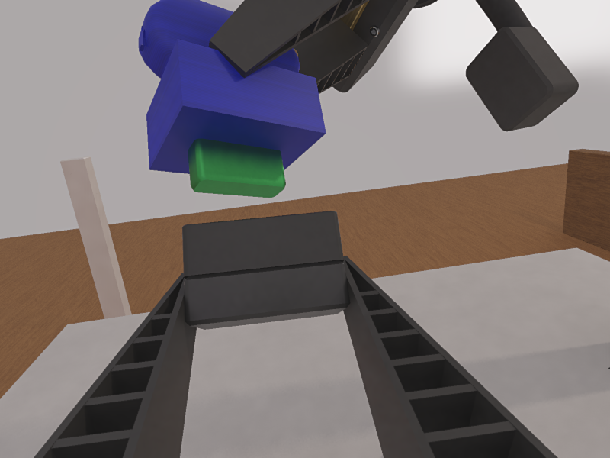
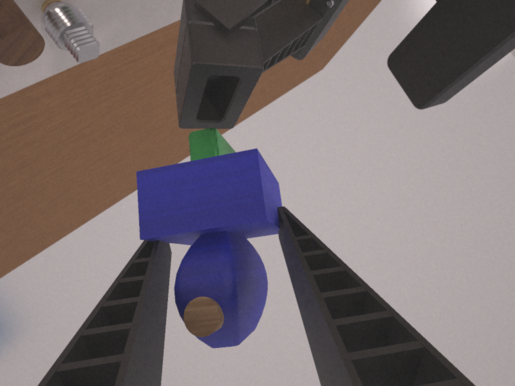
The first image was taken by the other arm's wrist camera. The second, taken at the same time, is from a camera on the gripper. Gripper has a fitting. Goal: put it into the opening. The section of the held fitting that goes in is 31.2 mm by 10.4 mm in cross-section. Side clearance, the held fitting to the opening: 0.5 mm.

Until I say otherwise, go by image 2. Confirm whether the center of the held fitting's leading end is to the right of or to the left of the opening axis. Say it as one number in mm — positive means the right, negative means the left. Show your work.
Tip at (214, 143), opening at (216, 102)
Gap along the axis ≈ 14.7 mm
Pushed straight in, it lands at (210, 110)
Its miss has a component of 6.9 px to the left
Scale that way ≈ 2.56 px/mm
Offset = 6.9 / 2.56 = 2.7 mm
=> -2.7
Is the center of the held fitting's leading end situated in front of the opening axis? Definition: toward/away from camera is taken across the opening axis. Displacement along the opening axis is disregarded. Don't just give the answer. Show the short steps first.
Image 2: tip at (214, 143), opening at (216, 102)
Image 1: tip at (240, 189), opening at (262, 229)
Let g be the gap along the axis, d the offset away from image 2's camera, and s the offset to the right in image 2
s ≈ -2.7 mm
In image 2 it looks 15.5 mm out along the axis: 0.86 g + 0.5 d + 0.01 s = 15.5
In image 1 it looks -6.0 mm across the axis (right is positive): -0.97 d + 0.22 s = -6.0
Solving: g = 14.8 mm, d = 5.6 mm
=> no
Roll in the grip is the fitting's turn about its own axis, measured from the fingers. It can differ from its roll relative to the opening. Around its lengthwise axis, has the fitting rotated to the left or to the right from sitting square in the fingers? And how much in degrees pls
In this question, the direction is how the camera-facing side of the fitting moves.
15° left
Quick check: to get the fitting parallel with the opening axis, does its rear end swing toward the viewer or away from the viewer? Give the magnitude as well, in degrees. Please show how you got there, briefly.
If it were straight, the fitting would be seen about 66° from end-on
It's seen about 68° from end-on
Its rear end leans 68 - 66 = 2° away from the viewer, so its tip points toward the viewer
=> 2° toward
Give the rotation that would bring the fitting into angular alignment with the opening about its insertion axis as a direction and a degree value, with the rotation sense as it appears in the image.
clockwise 30 deg
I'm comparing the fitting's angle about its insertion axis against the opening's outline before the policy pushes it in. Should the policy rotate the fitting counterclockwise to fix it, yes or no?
No.
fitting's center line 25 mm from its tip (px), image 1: (232, 123)
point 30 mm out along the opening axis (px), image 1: (254, 145)
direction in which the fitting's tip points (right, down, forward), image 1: [0.16, 0.95, -0.28]
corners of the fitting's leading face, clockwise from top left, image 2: (187, 132), (214, 126), (236, 153), (214, 157)
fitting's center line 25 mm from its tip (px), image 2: (221, 206)
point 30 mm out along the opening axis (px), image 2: (225, 175)
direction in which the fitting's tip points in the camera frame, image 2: [-0.13, -0.97, 0.22]
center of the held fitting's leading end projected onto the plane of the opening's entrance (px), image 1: (244, 232)
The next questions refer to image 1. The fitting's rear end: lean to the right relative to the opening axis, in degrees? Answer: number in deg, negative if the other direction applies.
-2
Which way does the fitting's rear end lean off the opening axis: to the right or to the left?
left
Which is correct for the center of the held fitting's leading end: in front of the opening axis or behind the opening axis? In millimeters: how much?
1.5 mm behind
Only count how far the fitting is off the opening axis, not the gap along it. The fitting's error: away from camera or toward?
Away from the camera.
